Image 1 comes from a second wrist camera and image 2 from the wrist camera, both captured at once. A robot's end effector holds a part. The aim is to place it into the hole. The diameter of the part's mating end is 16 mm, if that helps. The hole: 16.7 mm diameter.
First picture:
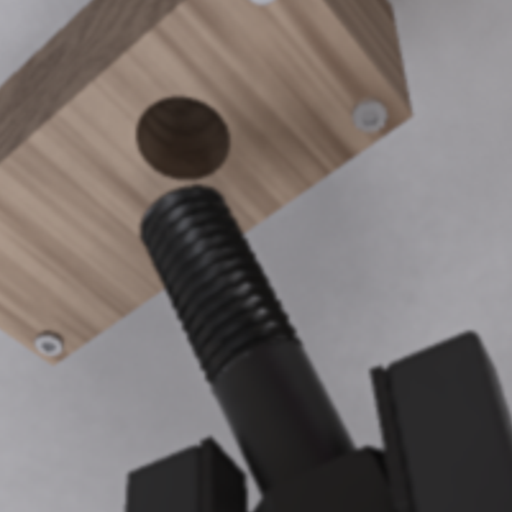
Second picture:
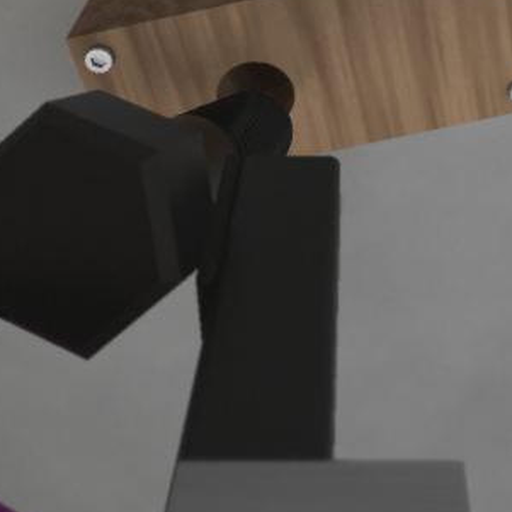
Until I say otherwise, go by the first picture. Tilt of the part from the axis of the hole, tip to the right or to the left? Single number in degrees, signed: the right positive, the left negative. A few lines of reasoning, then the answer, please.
Tip at (182, 217)
50 mm back along its center line: (307, 468)
If it were straight, that would be at (158, 448)
The difference has a component of 156.1 px to the right
At about 7.26 px/mm, that's 156.1 / 7.26 = 21.5 mm
Its back end leans asin(21.5 / 50) = 25° that way, so its tip points to the left
=> -25
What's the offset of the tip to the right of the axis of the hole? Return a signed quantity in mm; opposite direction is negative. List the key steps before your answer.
Tip at (182, 217), hole at (183, 140)
Gap along the axis ≈ 18.3 mm
Pushed straight in, it lands at (189, 156)
Its miss has a component of 7.5 px to the right
Scale that way ≈ 5.71 px/mm
Offset = 7.5 / 5.71 = 1.3 mm
=> +1.3
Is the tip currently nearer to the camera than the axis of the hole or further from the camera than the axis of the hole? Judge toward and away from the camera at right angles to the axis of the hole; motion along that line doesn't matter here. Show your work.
The first picture: tip at (182, 217), hole at (183, 140)
The second picture: tip at (254, 130), hole at (255, 96)
Let g be the gap along the axis, d the offset away from the first picture's camera, and s the offset to the right in the first picture
s ≈ 1.3 mm
In the first picture it looks 12.2 mm out along the axis: 0.53 g + 0.85 d - 0.01 s = 12.2
In the second picture it looks 6.4 mm out along the axis: 0.5 g - 0.74 d - 0.44 s = 6.4
Solving: g = 18.3 mm, d = 3.0 mm
=> further
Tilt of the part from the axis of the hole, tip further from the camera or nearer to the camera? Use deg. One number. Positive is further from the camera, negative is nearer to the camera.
-10
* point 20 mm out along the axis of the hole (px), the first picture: (175, 207)
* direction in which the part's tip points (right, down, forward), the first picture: [-0.41, -0.82, 0.40]
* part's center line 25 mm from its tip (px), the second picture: (206, 155)
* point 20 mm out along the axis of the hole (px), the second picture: (250, 149)
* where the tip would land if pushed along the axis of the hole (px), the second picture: (259, 83)
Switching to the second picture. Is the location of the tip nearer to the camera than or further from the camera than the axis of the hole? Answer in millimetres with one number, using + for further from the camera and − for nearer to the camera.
-3.3
